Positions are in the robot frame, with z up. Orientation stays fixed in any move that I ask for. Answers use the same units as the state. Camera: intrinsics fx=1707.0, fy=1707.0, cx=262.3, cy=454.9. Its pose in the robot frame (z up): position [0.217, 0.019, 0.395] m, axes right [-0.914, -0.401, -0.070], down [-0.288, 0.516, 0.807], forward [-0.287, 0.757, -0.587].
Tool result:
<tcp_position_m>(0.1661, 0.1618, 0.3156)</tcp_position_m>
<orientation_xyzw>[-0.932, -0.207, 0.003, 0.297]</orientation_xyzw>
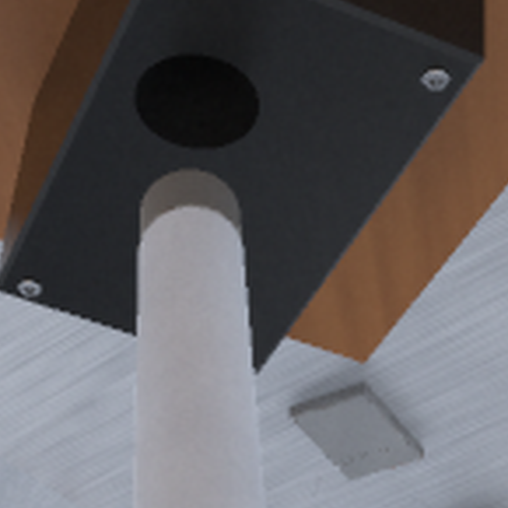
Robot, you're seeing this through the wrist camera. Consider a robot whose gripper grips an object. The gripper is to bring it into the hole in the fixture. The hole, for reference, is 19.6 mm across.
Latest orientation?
[-0.932, -0.207, 0.003, 0.297]
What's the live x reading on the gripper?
0.1661 m
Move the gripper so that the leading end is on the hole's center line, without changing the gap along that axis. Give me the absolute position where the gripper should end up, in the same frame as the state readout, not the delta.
(0.1690, 0.1560, 0.3156)
